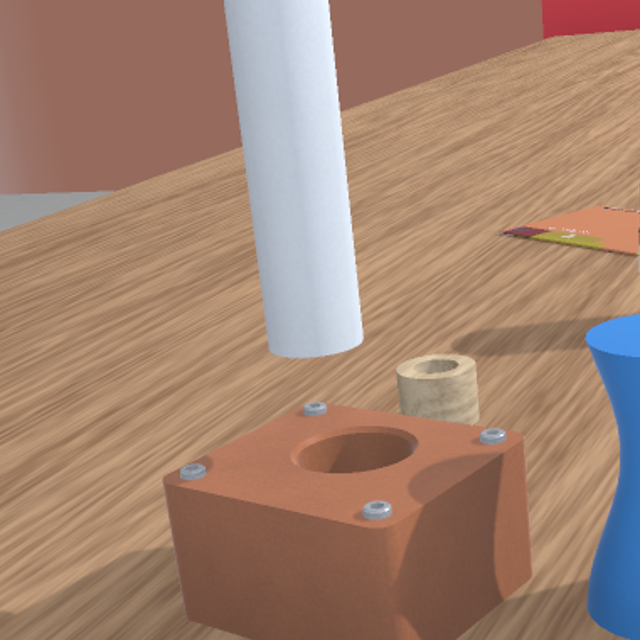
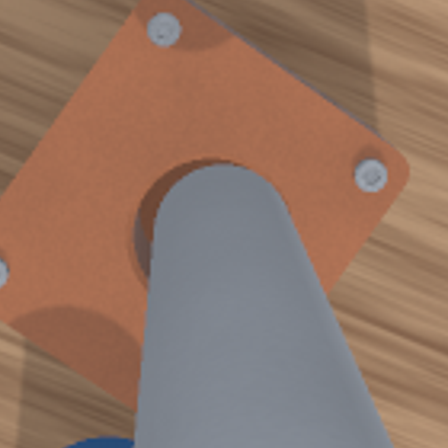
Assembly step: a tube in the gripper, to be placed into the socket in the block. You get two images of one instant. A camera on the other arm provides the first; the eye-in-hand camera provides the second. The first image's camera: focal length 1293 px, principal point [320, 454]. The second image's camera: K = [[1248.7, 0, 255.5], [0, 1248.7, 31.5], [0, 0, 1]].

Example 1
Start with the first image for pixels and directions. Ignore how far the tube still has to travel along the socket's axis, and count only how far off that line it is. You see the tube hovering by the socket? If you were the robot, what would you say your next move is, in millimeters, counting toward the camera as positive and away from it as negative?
+1.7 mm
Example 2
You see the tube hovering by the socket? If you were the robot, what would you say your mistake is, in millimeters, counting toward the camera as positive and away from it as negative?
-1.7 mm
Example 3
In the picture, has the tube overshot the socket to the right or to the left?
It has overshot to the left.
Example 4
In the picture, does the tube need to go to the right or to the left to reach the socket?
It needs to go to the right.
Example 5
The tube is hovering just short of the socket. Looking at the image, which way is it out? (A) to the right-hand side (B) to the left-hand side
B
